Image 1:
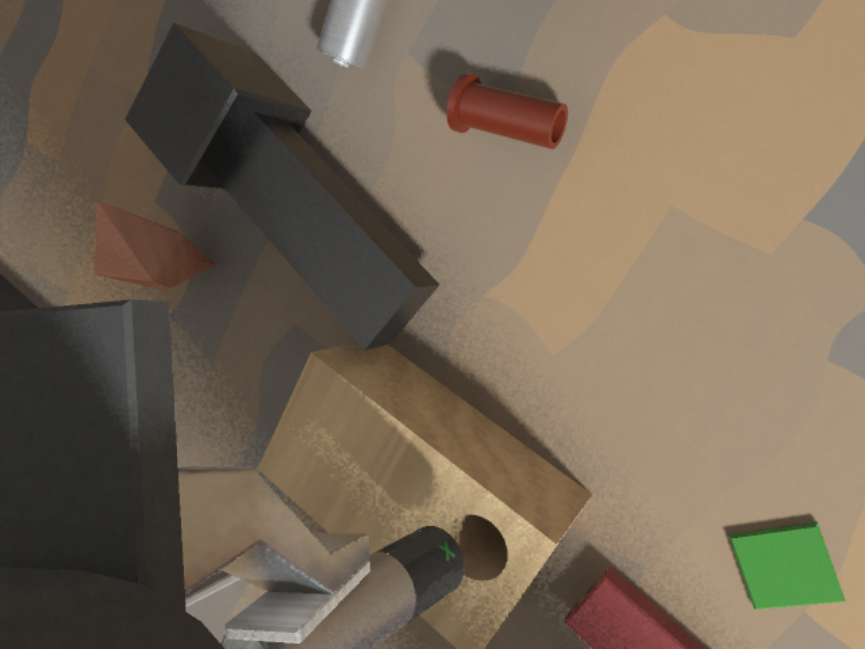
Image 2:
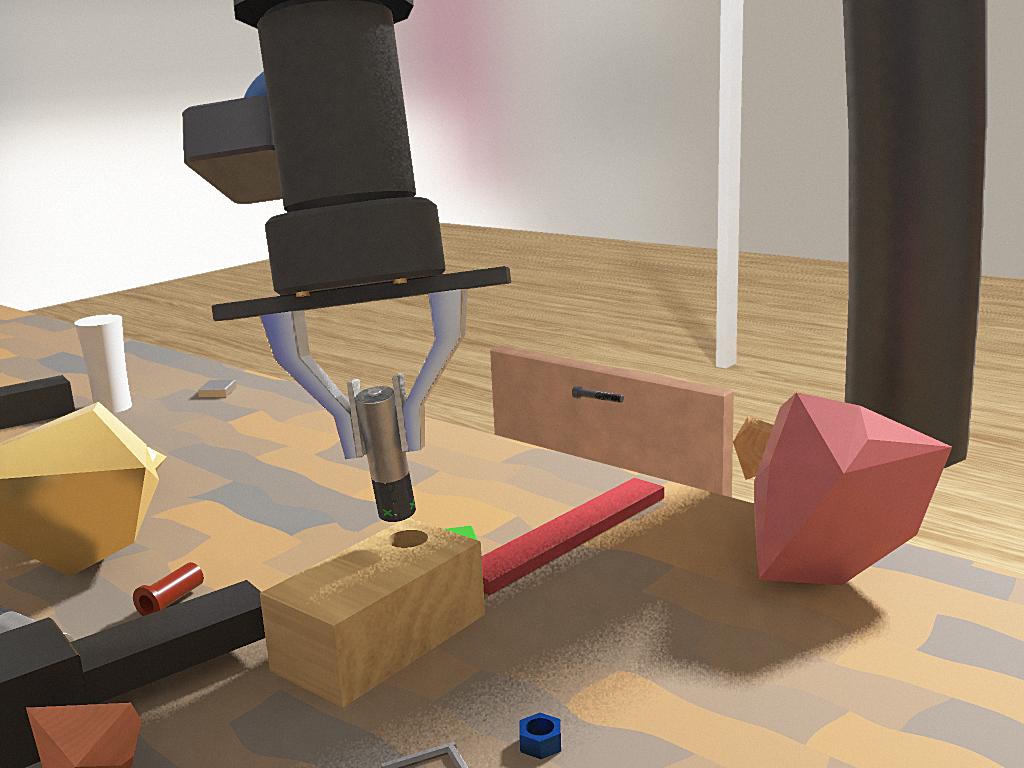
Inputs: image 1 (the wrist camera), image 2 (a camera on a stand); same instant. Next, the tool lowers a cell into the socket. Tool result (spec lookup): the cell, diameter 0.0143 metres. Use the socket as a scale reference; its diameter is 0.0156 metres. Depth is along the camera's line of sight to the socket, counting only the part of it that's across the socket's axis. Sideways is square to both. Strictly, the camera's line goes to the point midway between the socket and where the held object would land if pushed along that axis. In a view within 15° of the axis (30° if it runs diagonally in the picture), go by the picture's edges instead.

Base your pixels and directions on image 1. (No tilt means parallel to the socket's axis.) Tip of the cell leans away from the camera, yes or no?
No
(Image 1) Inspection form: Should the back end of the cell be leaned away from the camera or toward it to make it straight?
The back end should be leaned 3° toward the camera.
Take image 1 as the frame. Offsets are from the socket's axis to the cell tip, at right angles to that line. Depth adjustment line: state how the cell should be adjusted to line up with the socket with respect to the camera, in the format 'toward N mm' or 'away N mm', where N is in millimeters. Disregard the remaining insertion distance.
toward 0.6 mm
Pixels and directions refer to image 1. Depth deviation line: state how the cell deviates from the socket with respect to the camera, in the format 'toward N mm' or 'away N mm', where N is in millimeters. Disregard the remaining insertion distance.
away 0.6 mm
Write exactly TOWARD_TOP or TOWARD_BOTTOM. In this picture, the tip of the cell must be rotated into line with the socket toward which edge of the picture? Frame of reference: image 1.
TOWARD_TOP
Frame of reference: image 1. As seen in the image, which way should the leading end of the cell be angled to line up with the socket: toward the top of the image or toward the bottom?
top
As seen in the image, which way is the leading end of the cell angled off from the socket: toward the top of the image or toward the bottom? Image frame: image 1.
bottom
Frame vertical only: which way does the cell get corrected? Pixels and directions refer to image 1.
Toward the bottom
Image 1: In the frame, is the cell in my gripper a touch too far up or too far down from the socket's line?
up
